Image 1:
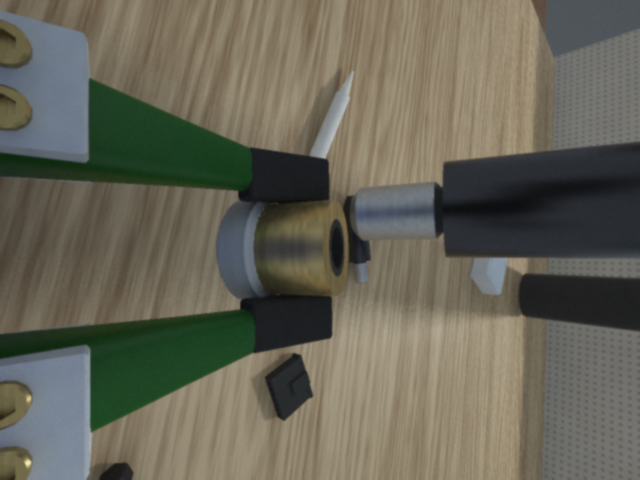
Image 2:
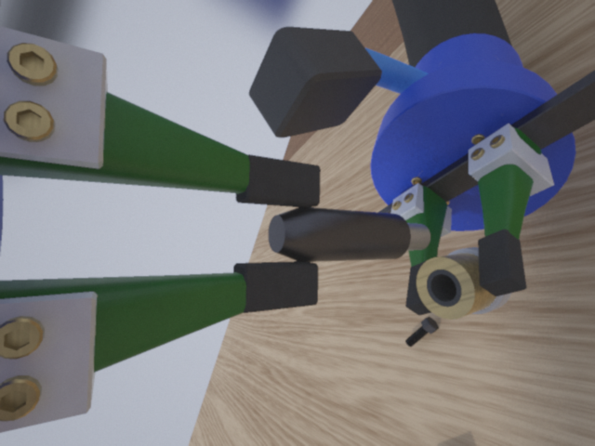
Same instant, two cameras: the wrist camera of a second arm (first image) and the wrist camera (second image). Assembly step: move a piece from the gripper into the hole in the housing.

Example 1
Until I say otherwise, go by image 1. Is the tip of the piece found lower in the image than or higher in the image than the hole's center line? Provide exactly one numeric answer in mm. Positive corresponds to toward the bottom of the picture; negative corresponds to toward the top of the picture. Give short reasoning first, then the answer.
Tip at (355, 214), hole at (337, 247)
Gap along the axis ≈ 8.0 mm
Pushed straight in, it lands at (310, 216)
Its miss has a component of 31.4 px toward the top of the picture
Scale that way ≈ 5.06 px/mm
Offset = 31.4 / 5.06 = 6.2 mm
Final answer: -6.2

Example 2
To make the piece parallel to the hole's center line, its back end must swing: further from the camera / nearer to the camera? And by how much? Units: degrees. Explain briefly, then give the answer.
Tip at (355, 214)
30 mm back along its center line: (576, 203)
If it were straight, that would be at (568, 203)
The difference has a component of 8.4 px nearer to the camera
At about 3.04 px/mm, that's 8.4 / 3.04 = 2.8 mm
Its back end leans asin(2.8 / 30) = 5° that way, so its tip points further from the camera
Final answer: further, 5°

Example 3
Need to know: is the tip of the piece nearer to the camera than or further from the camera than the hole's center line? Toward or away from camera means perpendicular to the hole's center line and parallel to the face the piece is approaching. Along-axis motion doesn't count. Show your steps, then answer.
Image 1: tip at (355, 214), hole at (337, 247)
Image 2: tip at (421, 236), hole at (443, 287)
Let g be the gap along the axis, d the offset away from image 1's camera, and s the offset downward in image 1
s ≈ -6.2 mm
In image 1 it looks 3.2 mm out along the axis: 0.96 g + 0.26 d + 0.01 s = 3.2
In image 2 it looks -17.4 mm across the axis (down is positive): 1.0 d + 0.08 s = -17.4
Solving: g = 8.0 mm, d = -16.9 mm
Final answer: nearer
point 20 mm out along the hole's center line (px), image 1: (432, 245)
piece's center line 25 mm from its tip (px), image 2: (365, 235)
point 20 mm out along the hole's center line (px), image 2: (405, 298)
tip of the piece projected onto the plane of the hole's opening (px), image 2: (435, 235)

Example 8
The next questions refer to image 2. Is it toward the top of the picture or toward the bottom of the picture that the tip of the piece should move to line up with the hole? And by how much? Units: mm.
down, 17.9 mm
